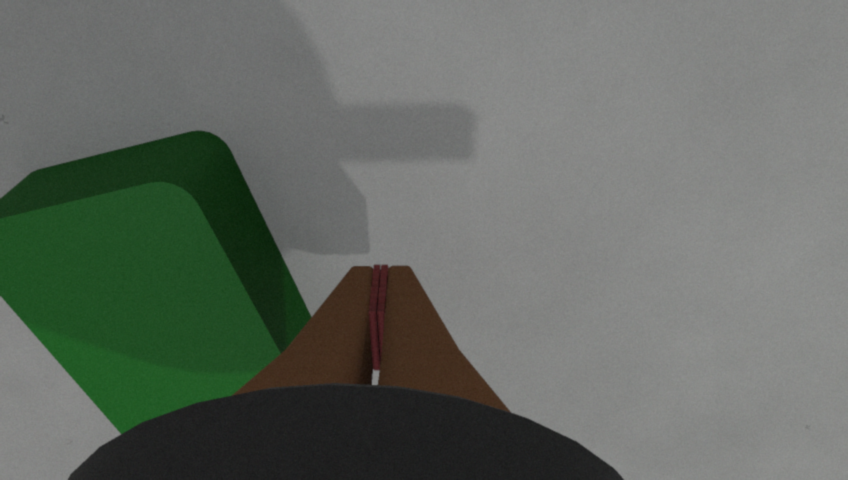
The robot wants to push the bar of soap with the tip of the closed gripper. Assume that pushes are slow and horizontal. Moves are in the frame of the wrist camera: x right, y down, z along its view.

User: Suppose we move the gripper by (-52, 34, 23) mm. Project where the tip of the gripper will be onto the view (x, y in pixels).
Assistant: (202, 408)

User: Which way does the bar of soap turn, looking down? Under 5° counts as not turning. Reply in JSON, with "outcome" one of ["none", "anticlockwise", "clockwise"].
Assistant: {"outcome": "clockwise"}

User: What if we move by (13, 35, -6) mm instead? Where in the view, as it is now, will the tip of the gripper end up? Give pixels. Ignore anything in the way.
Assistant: (437, 447)

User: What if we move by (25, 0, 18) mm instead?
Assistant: (480, 286)

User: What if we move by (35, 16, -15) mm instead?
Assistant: (543, 375)

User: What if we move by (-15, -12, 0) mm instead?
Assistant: (320, 243)

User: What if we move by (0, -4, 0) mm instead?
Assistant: (382, 276)

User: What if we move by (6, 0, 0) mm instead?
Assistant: (408, 292)
